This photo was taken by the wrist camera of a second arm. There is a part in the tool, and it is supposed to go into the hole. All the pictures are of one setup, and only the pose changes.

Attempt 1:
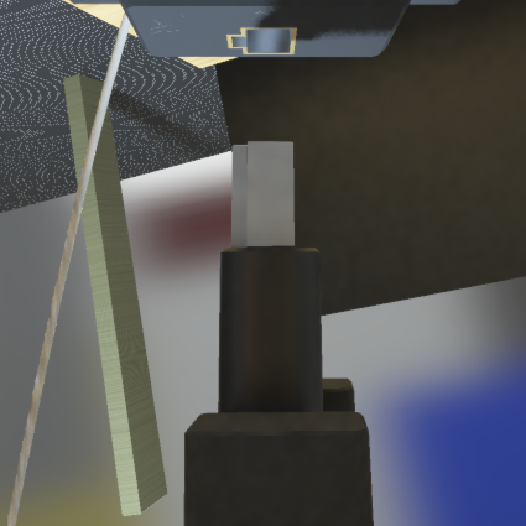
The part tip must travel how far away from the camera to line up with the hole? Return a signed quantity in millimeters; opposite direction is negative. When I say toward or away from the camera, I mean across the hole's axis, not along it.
-2.1

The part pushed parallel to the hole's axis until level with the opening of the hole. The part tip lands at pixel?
[268, 45]

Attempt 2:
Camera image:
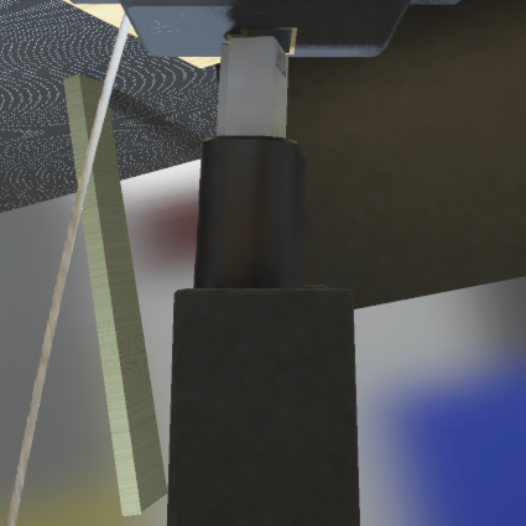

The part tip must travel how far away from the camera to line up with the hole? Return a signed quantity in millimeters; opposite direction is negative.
0.9

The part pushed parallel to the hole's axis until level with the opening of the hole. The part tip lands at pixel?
[260, 39]

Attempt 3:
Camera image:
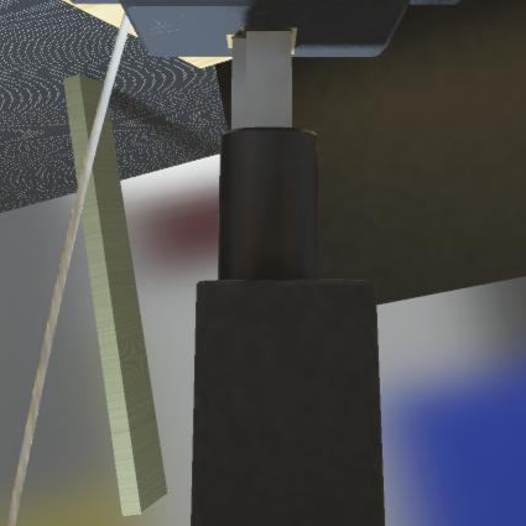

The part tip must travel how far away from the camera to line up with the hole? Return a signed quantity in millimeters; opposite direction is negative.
0.0

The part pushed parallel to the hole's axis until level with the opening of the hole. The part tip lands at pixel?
[268, 41]

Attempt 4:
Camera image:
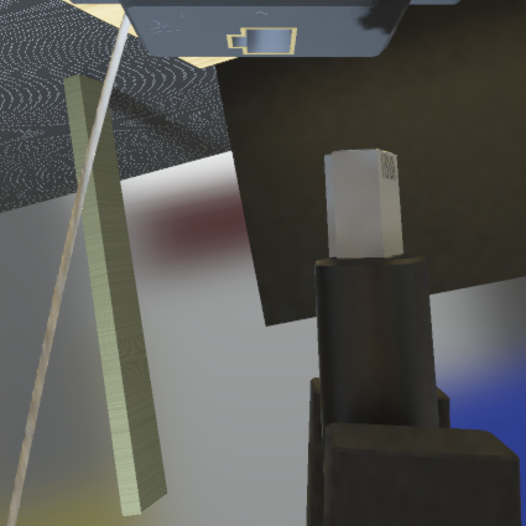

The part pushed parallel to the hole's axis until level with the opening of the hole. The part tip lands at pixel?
[361, 40]
